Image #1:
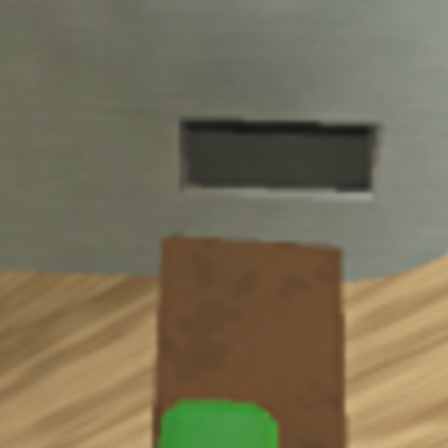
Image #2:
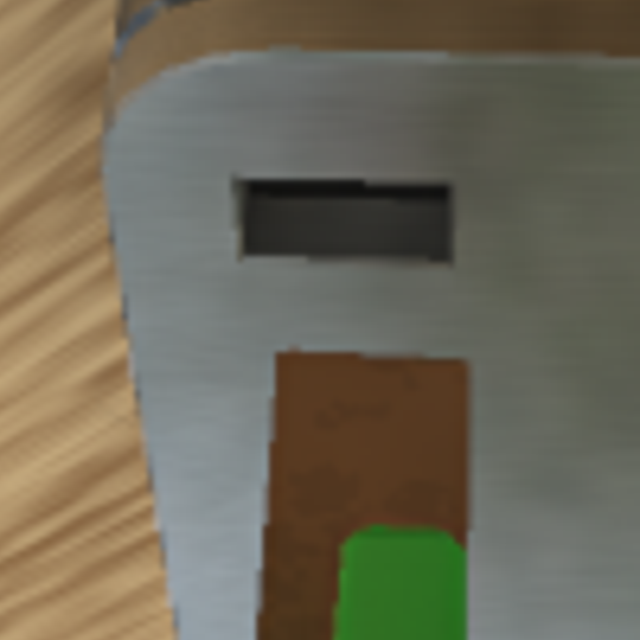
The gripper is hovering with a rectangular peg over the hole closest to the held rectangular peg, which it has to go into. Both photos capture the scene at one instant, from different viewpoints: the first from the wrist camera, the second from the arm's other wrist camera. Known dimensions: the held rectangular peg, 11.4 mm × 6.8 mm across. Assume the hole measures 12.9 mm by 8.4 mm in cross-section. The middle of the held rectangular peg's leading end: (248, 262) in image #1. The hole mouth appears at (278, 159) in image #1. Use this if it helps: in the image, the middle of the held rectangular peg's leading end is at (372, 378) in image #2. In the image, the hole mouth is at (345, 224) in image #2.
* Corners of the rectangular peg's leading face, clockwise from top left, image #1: (173, 235), (329, 244), (321, 289), (170, 279)
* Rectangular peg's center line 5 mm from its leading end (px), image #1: (247, 331)
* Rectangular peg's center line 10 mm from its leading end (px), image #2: (365, 525)
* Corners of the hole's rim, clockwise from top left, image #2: (237, 181), (451, 186), (448, 266), (243, 260)
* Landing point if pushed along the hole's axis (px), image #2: (377, 246)
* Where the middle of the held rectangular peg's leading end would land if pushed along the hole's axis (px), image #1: (250, 139)
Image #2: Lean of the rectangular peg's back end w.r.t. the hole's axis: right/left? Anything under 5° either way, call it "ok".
ok
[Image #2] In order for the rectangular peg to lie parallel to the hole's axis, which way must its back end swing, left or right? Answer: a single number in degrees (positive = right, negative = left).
0
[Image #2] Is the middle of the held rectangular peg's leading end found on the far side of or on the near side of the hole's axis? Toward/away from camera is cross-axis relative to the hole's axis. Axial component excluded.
Far side
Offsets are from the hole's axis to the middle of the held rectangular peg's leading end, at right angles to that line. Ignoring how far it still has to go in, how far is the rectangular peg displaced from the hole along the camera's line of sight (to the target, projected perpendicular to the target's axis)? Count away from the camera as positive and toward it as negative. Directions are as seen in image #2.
+2.2 mm
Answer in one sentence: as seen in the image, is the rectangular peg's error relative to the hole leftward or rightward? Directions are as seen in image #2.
Its error is rightward.
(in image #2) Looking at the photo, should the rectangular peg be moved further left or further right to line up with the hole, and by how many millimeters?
Further left, 2.1 mm
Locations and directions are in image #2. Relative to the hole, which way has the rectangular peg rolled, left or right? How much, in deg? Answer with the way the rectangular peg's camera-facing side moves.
Right, 2°
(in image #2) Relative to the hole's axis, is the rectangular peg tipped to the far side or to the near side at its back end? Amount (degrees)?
0°
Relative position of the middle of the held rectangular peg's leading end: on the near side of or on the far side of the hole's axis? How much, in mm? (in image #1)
Near side, 2.3 mm
